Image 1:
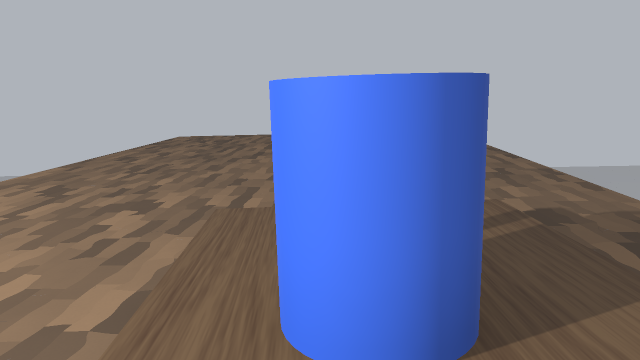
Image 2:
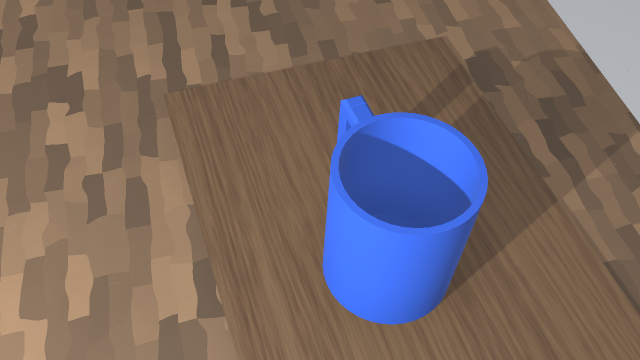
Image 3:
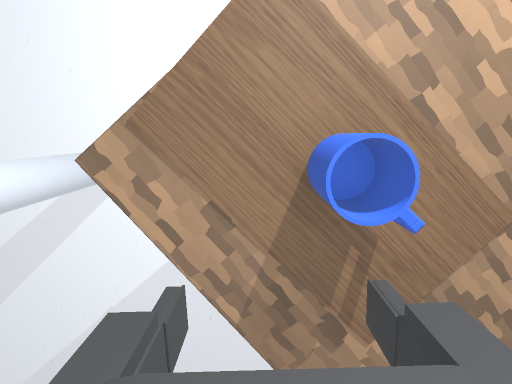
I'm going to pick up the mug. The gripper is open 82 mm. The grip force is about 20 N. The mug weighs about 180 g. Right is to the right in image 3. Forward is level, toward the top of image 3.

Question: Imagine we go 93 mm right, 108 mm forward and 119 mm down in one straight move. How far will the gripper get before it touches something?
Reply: All the way
